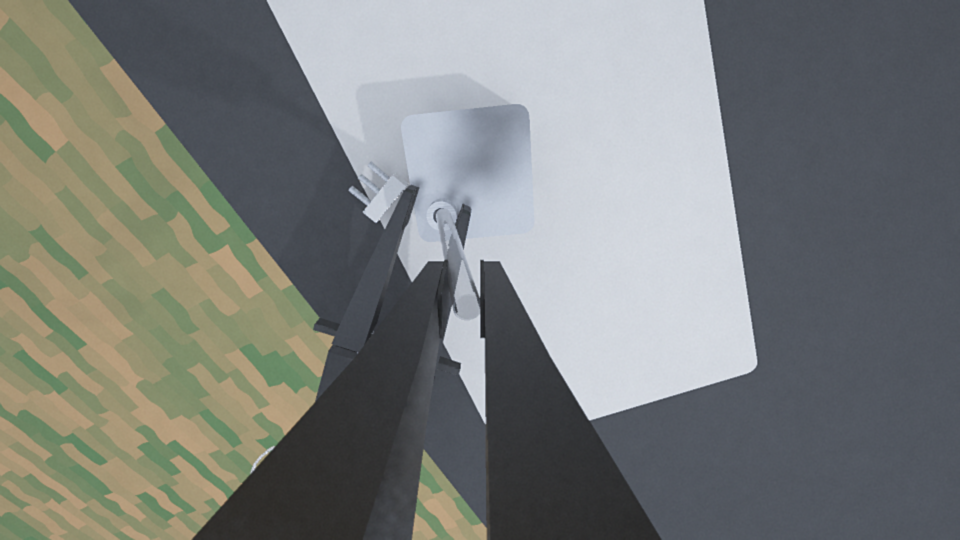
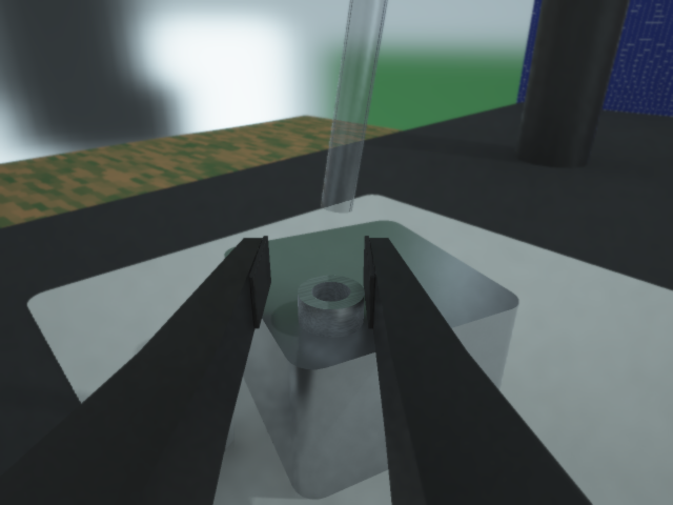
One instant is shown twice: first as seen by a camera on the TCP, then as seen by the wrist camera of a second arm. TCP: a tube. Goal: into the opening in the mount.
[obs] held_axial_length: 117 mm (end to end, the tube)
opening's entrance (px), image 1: (441, 216)
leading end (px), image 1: (443, 215)
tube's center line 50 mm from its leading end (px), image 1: (450, 241)
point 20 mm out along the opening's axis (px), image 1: (438, 224)
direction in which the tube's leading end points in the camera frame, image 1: [-0.15, -0.37, 0.92]
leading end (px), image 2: (336, 207)
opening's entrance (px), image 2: (331, 291)
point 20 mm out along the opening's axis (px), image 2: (331, 226)
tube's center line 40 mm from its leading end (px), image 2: (360, 51)
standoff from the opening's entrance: 23 mm
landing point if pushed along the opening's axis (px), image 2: (335, 279)
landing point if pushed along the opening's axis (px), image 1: (446, 207)

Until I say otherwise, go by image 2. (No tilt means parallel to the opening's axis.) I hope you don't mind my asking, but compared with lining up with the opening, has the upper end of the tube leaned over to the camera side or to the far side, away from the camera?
Far side

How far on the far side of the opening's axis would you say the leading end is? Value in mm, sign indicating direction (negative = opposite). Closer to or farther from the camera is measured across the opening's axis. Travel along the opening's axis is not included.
7

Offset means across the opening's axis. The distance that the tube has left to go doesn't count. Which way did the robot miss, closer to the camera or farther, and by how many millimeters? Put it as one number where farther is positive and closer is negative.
+7 mm

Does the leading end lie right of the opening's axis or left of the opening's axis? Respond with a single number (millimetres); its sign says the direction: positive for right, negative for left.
1

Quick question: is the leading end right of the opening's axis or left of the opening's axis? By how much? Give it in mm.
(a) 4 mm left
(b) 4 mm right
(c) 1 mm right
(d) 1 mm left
c

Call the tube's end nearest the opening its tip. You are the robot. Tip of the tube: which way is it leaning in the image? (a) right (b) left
b
